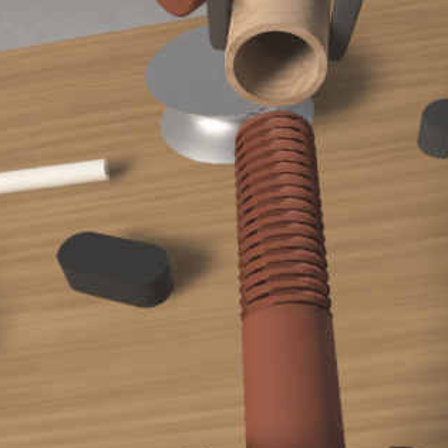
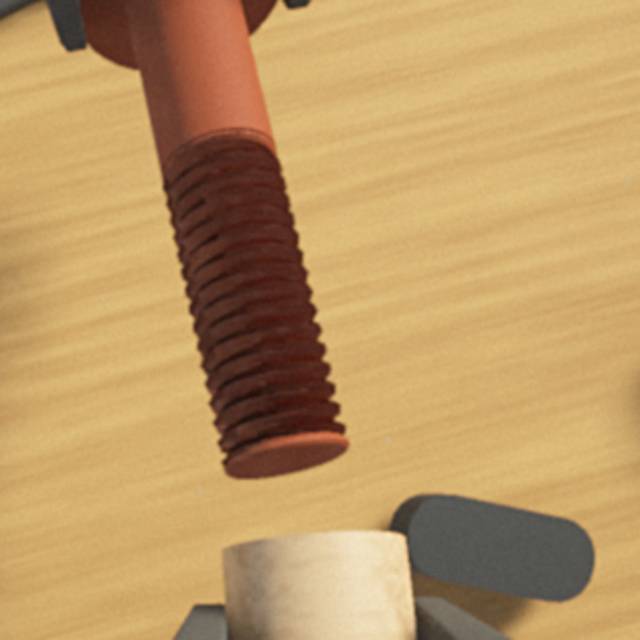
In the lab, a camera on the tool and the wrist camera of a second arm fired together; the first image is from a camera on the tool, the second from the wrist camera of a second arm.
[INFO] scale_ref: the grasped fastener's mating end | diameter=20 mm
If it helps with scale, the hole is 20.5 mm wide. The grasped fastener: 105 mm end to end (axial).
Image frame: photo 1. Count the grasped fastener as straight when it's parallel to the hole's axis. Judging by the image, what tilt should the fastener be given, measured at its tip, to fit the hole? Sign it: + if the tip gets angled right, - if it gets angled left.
8°

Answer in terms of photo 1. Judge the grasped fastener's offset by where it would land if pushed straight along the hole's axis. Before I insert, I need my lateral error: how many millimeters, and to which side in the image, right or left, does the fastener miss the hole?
1.4 mm, right

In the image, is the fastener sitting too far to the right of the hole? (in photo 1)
Yes

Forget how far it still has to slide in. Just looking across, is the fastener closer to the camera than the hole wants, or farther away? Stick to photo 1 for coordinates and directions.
farther away

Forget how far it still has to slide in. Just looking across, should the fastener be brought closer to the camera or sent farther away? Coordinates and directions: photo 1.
closer

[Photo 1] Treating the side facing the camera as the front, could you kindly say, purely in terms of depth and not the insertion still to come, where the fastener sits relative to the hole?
Behind it
